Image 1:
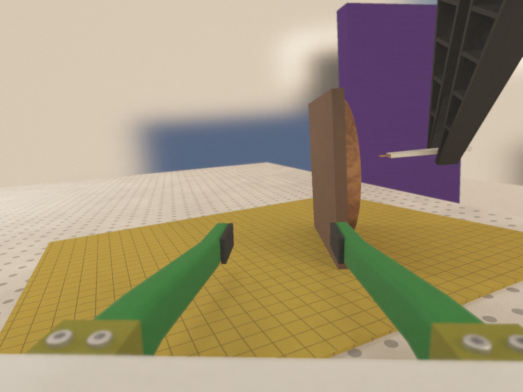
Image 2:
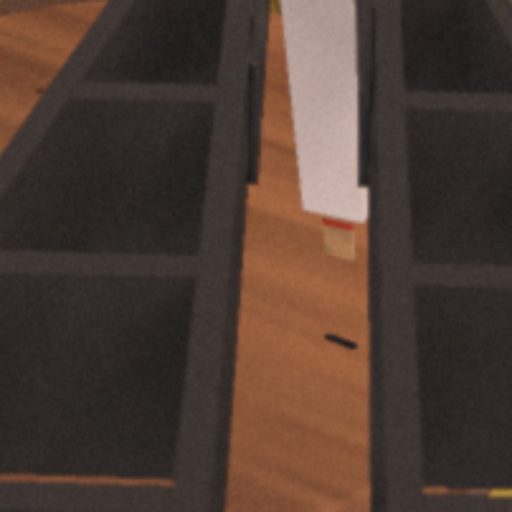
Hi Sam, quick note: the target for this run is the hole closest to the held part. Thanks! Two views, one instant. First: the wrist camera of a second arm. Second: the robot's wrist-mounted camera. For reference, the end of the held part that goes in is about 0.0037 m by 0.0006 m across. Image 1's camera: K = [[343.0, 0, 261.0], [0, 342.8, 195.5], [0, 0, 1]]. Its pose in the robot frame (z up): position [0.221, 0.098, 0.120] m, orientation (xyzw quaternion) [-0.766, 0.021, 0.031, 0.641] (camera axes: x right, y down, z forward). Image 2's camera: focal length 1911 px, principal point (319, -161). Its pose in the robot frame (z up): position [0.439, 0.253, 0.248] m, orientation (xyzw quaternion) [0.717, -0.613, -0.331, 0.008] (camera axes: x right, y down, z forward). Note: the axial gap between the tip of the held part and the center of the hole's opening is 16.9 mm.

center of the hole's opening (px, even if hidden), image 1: (353, 164)
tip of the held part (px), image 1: (379, 156)
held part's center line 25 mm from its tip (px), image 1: (416, 152)
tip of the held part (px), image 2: (340, 255)
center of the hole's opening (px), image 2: (340, 341)
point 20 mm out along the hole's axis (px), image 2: (346, 208)
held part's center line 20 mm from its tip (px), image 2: (329, 106)
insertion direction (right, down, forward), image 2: [-0.03, 0.87, 0.48]
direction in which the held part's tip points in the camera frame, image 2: [0.06, 0.89, 0.45]
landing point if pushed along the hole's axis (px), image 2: (335, 367)
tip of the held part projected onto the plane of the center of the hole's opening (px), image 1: (353, 158)

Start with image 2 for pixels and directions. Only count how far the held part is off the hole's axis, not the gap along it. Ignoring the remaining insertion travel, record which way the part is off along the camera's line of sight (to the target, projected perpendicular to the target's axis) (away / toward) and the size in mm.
Toward, 4.4 mm

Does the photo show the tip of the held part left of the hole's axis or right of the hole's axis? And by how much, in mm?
0.5 mm left

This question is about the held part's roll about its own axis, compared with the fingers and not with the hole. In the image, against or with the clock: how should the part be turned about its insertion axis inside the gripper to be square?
against the clock

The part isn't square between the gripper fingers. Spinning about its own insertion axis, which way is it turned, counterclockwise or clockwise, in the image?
clockwise

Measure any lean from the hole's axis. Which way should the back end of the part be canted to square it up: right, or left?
It should be canted right.

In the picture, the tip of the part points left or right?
right

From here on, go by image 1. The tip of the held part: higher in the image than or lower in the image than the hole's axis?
higher

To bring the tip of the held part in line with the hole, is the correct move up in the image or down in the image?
down
